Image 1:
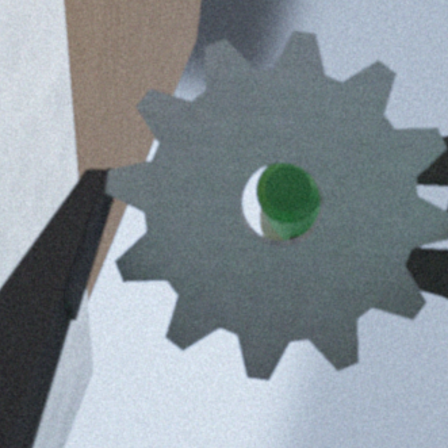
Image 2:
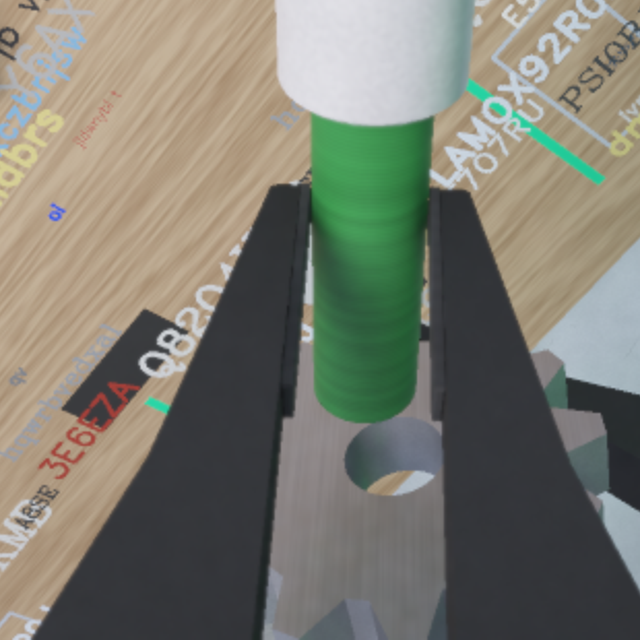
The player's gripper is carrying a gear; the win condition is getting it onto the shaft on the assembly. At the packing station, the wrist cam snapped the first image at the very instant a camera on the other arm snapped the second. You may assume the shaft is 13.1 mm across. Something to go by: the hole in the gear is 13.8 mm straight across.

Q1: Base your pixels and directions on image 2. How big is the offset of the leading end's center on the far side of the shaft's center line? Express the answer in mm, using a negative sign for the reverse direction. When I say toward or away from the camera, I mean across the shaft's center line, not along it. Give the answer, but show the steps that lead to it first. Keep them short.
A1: Leading end at [394, 454], shaft at [364, 394]
Gap along the axis ≈ 11.9 mm
Pushed straight on, it lands at [397, 393]
Its miss has a component of 2.0 px away from the camera
Scale that way ≈ 5.91 px/mm
Offset = 2.0 / 5.91 = 0.3 mm
Answer: +0.3

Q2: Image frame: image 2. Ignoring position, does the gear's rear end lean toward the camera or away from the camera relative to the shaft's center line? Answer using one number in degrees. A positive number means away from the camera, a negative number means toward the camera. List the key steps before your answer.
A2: Leading end at [394, 454]
10 mm back along its center line: [404, 504]
If it were straight, that would be at [392, 501]
The difference has a component of 3.4 px toward the camera
At about 6.01 px/mm, that's 3.4 / 6.01 = 0.6 mm
Its rear end leans asin(0.6 / 10) = 3° that way, so its leading end points away from the camera
Answer: -3

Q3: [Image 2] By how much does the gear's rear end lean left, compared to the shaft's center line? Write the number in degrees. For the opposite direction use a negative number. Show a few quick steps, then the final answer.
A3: Leading end at [394, 454]
10 mm back along its center line: [404, 504]
If it were straight, that would be at [392, 501]
The difference has a component of 12.5 px right
At about 7.15 px/mm, that's 12.5 / 7.15 = 1.7 mm
Its rear end leans asin(1.7 / 10) = 10° that way, so its leading end points left
Answer: -10
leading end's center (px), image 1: [281, 201]
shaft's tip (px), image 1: [288, 188]
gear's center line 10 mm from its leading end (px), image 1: [281, 204]
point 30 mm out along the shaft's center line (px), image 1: [279, 158]
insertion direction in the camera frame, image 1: [0.03, 0.21, 0.98]
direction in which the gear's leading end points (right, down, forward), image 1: [-0.02, 0.03, 1.00]
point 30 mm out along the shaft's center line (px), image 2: [360, 537]
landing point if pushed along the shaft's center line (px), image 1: [285, 210]
